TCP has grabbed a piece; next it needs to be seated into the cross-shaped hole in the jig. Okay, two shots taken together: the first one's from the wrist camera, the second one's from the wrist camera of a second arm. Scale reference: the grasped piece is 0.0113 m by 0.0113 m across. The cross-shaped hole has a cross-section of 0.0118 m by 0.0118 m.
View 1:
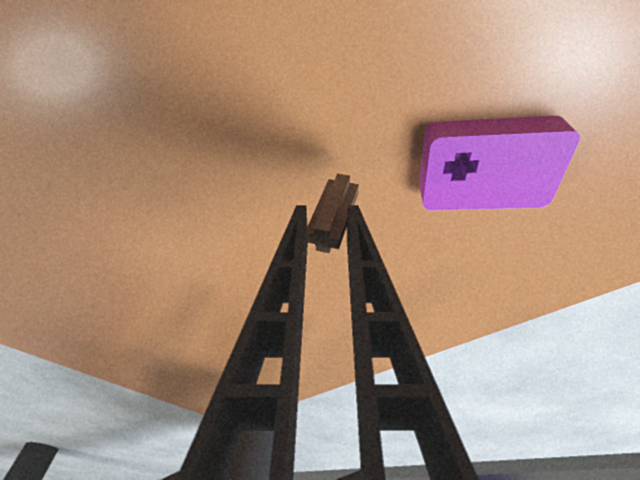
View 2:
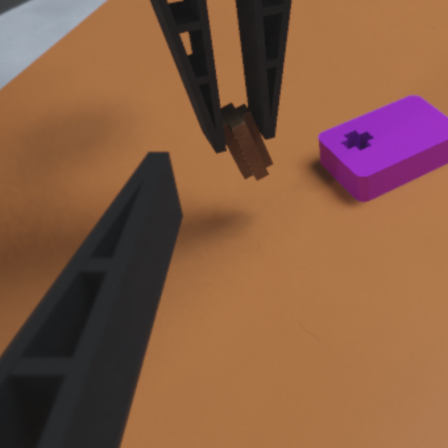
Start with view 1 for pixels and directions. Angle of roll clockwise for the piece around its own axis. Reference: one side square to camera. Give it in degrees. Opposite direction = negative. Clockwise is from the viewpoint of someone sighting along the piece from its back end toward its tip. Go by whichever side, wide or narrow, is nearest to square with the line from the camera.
-15.2

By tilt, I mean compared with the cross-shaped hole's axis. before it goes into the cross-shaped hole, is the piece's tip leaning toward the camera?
yes

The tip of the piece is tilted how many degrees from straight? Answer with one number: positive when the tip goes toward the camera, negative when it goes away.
+2.9°

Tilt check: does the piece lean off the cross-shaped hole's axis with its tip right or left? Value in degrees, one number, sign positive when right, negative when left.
13.9

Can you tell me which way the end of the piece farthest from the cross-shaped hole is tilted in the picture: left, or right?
Left

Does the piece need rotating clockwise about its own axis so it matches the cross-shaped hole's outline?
No
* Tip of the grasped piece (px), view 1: [343, 186]
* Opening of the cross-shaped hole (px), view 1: [460, 167]
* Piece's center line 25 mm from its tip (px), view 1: [323, 236]
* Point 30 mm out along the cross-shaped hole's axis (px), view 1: [482, 220]
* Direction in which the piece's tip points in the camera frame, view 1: [0.28, -0.73, 0.62]
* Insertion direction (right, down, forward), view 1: [0.07, -0.68, 0.73]
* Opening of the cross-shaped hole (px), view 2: [357, 139]
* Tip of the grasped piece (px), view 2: [256, 168]
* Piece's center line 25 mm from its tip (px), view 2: [233, 120]
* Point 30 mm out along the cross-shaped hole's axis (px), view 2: [354, 71]
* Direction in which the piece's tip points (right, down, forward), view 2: [0.18, 0.56, 0.81]
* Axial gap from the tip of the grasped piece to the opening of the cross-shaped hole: 8 mm
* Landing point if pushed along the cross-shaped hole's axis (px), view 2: [259, 184]
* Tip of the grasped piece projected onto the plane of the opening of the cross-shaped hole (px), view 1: [344, 174]
